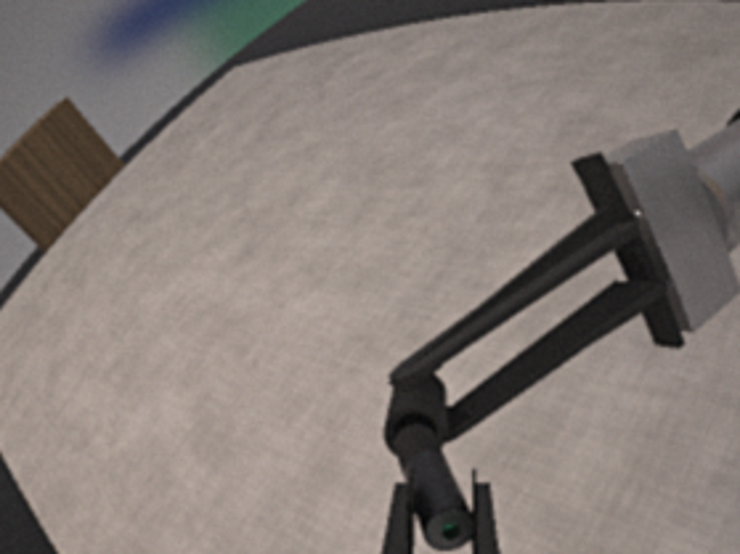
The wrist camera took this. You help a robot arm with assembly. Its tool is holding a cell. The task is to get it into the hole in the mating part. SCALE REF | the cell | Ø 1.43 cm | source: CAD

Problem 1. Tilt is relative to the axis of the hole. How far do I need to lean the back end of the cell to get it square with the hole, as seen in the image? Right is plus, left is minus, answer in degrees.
-13°
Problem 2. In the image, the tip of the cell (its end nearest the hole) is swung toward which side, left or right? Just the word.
left
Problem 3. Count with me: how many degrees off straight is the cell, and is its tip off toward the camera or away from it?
2 degrees, away from the camera.
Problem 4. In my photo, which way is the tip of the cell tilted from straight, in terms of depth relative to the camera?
Away from the camera
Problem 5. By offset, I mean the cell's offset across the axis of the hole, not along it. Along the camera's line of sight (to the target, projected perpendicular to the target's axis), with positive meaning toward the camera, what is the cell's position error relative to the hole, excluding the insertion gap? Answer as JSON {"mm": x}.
{"mm": 3.6}
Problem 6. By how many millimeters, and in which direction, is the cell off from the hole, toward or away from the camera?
3.6 mm toward the camera
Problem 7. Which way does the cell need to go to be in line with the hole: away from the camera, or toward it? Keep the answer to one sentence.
It needs to go away from the camera.
